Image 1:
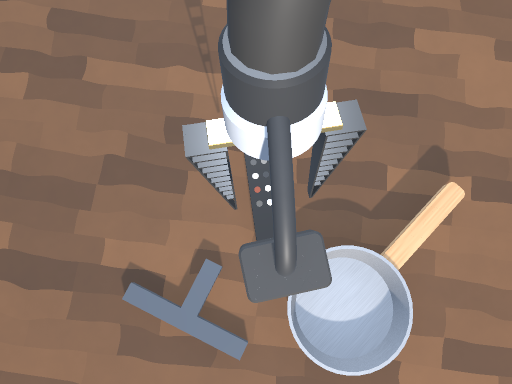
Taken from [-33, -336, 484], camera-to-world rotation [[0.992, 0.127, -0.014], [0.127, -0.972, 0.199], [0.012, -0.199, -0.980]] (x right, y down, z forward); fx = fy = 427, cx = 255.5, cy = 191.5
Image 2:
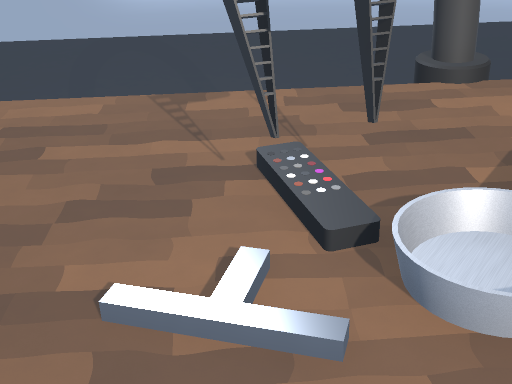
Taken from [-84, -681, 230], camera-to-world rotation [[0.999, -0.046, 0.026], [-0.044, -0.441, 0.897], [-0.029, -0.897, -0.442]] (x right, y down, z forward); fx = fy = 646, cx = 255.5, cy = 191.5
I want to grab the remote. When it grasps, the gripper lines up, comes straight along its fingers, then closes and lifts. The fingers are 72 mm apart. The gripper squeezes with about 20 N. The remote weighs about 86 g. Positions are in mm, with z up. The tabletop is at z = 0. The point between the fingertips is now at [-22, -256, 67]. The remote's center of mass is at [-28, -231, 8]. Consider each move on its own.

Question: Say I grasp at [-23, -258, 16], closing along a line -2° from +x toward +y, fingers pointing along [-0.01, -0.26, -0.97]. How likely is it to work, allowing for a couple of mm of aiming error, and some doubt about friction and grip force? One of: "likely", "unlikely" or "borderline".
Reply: borderline

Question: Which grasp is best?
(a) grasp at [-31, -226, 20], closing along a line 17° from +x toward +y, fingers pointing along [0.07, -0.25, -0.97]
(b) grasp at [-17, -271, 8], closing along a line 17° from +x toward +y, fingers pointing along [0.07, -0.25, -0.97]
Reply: (b)

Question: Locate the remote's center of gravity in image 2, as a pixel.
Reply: [310, 189]
